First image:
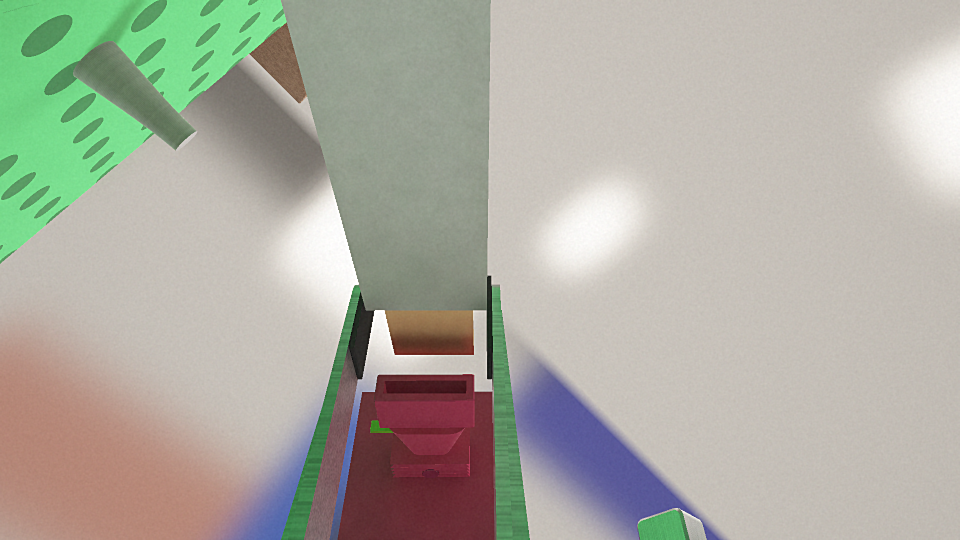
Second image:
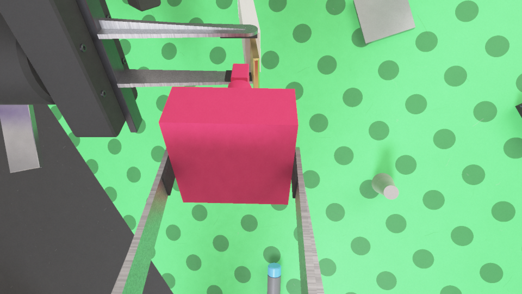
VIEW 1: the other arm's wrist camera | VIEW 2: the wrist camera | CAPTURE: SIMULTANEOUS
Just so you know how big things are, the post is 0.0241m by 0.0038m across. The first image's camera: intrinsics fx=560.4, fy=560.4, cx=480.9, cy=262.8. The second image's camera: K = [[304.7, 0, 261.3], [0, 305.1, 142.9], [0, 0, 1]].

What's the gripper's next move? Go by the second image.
Swing the gripped attachment's rear end 7° right, pivoting on its leading end. Move the gripped attachment 10 mm right and 2 mm towards the camera. Then push it straight on.
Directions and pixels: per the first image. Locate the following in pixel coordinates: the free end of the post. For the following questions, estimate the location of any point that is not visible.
(434, 351)
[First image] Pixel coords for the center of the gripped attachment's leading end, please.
(425, 387)
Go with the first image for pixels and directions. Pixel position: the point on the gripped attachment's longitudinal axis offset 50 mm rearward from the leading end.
(433, 466)
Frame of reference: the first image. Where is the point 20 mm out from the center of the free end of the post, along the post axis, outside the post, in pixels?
(438, 382)
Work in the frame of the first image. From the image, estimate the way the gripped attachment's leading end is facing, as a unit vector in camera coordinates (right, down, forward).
[0.01, -0.73, -0.68]
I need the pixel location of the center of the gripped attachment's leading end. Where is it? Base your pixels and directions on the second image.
(241, 84)
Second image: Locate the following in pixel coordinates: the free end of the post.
(256, 76)
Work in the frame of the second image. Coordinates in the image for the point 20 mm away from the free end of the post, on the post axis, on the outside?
(259, 94)
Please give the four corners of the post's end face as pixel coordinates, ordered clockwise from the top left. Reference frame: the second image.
(254, 60), (257, 60), (258, 90), (255, 90)
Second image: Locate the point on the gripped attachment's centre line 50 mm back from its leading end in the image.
(235, 139)
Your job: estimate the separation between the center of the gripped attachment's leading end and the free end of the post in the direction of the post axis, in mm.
4 mm
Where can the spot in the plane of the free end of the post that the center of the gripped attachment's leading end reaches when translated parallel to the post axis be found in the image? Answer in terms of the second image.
(241, 80)
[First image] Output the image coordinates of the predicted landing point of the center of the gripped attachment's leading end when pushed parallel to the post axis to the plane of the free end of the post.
(424, 380)
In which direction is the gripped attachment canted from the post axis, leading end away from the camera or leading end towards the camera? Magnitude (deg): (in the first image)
away, 7°
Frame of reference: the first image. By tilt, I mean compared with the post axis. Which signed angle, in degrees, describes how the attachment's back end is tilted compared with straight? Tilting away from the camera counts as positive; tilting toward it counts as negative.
-7°
